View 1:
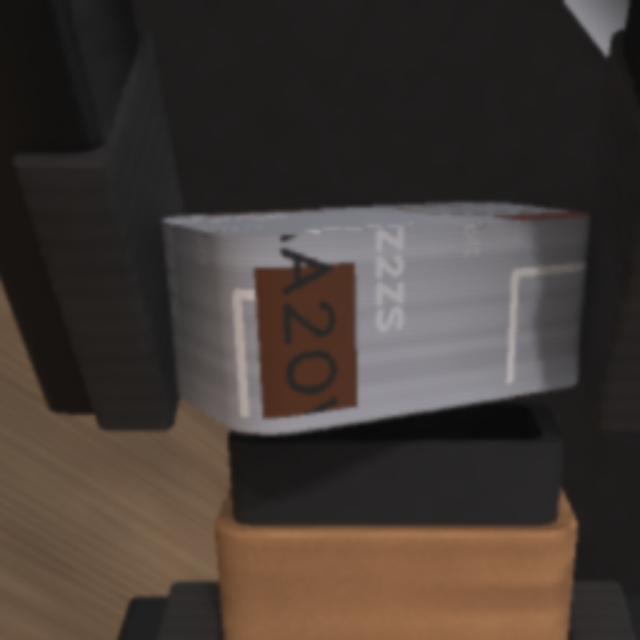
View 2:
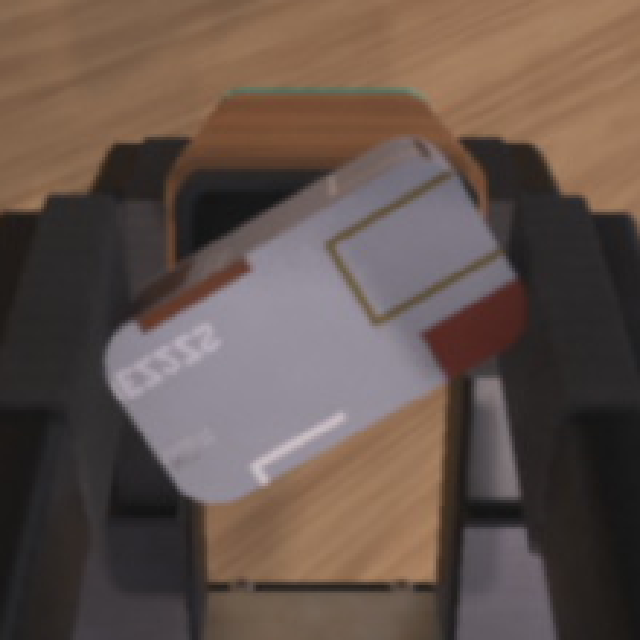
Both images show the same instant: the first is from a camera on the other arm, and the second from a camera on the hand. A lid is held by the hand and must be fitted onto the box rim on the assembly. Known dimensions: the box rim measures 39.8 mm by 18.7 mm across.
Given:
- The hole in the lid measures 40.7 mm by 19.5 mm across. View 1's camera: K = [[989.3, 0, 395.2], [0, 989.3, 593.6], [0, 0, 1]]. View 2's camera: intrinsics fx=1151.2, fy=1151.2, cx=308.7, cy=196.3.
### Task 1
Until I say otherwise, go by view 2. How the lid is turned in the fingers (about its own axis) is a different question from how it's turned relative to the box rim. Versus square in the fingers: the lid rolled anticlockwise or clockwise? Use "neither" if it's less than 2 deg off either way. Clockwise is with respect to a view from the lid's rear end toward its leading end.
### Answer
Anticlockwise
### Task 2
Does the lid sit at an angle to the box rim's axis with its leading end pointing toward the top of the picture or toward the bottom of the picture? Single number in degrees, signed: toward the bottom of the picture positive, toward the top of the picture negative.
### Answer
0
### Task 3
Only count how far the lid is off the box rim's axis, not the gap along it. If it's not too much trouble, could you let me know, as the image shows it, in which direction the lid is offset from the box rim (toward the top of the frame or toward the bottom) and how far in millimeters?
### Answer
Toward the bottom of the frame, 3.8 mm
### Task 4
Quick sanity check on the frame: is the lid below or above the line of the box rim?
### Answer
Below
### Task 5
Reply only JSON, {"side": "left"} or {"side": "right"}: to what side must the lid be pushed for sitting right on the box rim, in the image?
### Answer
{"side": "right"}
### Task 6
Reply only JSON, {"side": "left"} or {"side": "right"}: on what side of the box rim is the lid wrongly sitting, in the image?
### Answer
{"side": "left"}
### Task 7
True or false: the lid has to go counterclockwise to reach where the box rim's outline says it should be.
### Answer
False.
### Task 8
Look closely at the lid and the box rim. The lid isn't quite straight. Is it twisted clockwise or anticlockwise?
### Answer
anticlockwise
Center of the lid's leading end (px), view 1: (383, 387)
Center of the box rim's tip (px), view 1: (395, 420)
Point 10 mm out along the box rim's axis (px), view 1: (395, 339)
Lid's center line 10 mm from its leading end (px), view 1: (382, 300)
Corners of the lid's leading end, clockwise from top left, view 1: (165, 390), (479, 348), (596, 384), (247, 442)
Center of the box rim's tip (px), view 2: (326, 252)
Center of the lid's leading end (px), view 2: (314, 291)
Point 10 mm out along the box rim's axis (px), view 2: (327, 272)
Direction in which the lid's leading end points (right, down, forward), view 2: [0.01, -0.19, 0.98]
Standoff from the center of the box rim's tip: 5.1 mm
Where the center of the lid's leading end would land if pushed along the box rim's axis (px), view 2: (315, 280)
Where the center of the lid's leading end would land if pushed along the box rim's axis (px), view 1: (383, 429)
